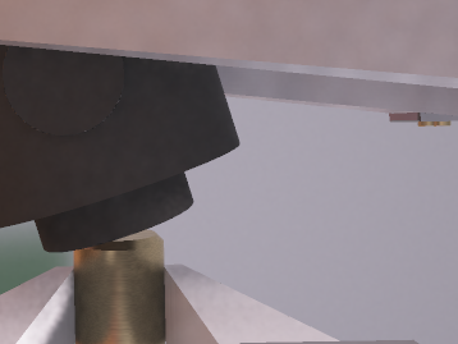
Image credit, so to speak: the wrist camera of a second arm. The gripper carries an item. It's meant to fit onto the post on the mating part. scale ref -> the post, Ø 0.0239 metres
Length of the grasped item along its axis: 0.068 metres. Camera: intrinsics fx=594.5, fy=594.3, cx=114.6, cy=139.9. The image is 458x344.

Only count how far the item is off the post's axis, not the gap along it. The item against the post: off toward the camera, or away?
toward the camera
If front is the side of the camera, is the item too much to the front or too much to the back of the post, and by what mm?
Too much to the front, 30.5 mm.
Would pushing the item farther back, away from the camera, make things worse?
No
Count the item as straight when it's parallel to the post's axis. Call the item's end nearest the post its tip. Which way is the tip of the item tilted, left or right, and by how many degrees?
Right, 16 degrees
